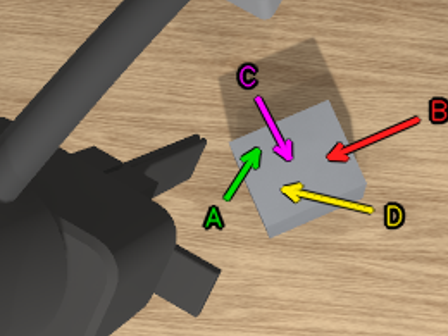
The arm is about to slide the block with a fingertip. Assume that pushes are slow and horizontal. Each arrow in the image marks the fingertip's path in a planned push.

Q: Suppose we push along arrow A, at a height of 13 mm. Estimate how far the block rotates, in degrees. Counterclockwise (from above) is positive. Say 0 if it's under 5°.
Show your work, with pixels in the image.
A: The push goes from (226, 198) to (257, 151).
In the image, it goes mostly up.
The center of mass is at (298, 171).
The push's line passes left of the center of mass.
Pushing up, left of the center of mass, turns it clockwise.
Answer: -29
